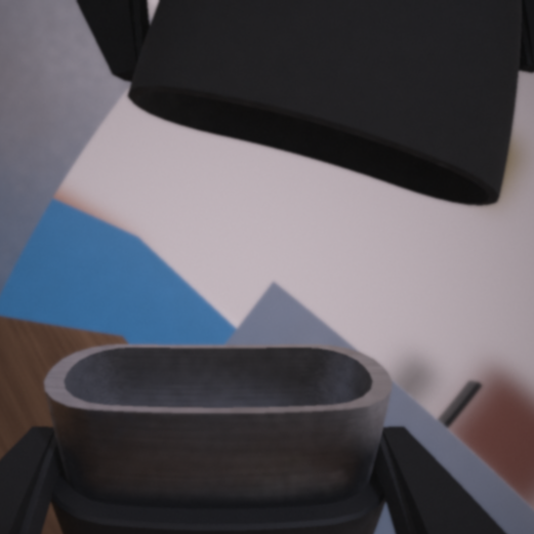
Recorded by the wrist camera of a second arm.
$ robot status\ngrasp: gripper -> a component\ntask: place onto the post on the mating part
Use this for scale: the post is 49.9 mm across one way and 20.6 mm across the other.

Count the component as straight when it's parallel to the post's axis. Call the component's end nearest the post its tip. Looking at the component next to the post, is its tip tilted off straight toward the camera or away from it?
Its tip is tilted off toward the camera.

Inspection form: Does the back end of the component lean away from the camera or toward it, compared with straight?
The back end leans 4.7° away from the camera.

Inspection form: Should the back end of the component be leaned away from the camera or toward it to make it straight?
The back end should be leaned 4.7° toward the camera.

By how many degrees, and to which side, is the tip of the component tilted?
14.1° to the left

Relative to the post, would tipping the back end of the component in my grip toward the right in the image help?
No

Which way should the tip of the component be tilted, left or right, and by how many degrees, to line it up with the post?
Right, 14.1 degrees

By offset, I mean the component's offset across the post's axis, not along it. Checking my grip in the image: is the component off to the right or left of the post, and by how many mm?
Right, 12.5 mm

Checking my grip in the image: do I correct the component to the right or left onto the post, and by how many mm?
Left, 12.5 mm

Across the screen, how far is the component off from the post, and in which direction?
12.5 mm to the right

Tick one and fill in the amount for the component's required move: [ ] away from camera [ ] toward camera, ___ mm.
Toward camera, 5.7 mm

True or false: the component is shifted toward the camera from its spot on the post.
False
